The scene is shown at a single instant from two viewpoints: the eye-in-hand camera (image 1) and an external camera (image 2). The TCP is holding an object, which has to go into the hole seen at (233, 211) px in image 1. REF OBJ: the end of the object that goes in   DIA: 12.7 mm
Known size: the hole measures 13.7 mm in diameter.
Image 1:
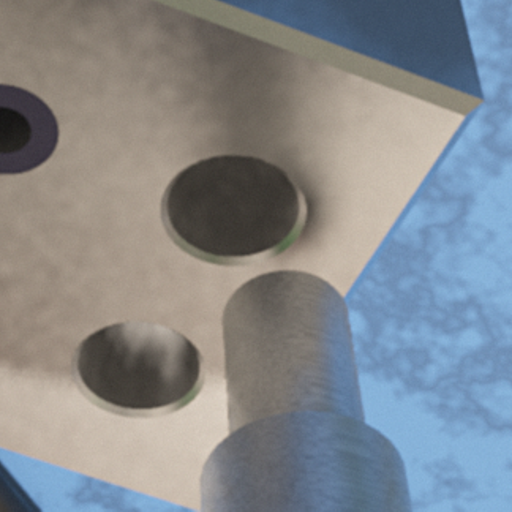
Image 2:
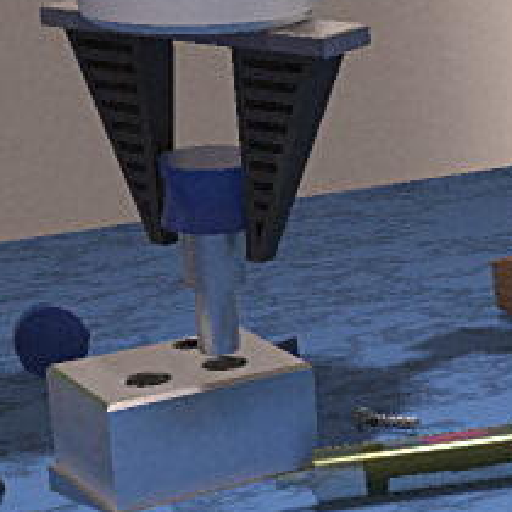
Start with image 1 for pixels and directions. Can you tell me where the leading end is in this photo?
[284, 314]
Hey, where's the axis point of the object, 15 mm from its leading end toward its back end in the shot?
[297, 430]
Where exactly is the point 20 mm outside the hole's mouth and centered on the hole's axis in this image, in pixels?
[234, 356]
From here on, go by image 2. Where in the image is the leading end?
[219, 349]
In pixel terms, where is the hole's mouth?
[223, 363]
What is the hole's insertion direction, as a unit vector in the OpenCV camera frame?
[0.04, 0.96, 0.28]
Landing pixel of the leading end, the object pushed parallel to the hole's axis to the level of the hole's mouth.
[221, 372]
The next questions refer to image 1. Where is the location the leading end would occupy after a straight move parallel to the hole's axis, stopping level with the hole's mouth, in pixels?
[282, 265]
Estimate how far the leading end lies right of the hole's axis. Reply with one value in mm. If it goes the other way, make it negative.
5.0
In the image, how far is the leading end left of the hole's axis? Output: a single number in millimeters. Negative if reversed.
-5.0
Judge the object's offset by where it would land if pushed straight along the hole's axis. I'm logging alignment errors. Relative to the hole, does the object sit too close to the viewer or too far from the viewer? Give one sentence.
It sits too far from the viewer.
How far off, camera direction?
7.4 mm too far from the camera.
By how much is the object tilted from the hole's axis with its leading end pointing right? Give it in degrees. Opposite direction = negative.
-2
